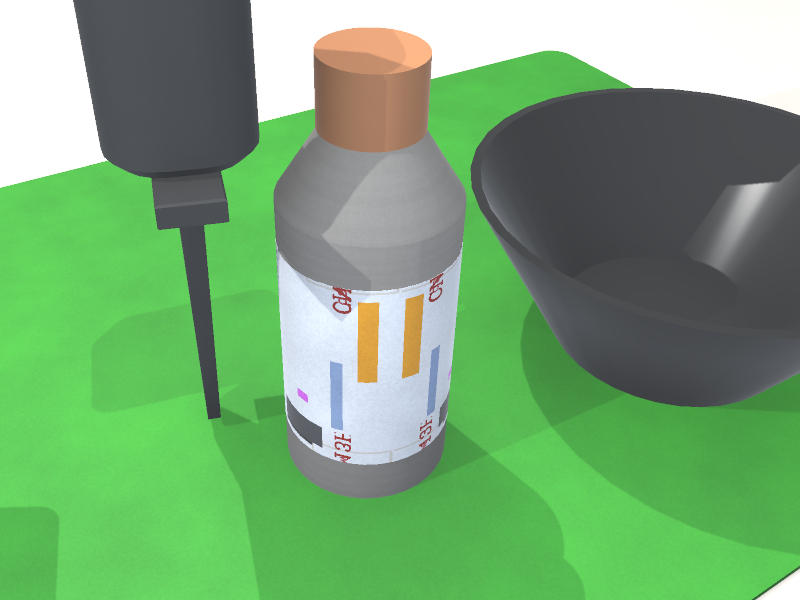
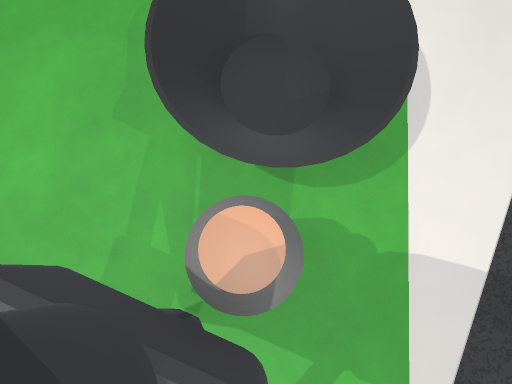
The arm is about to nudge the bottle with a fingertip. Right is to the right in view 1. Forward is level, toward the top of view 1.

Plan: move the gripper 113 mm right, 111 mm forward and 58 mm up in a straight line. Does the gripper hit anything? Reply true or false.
true
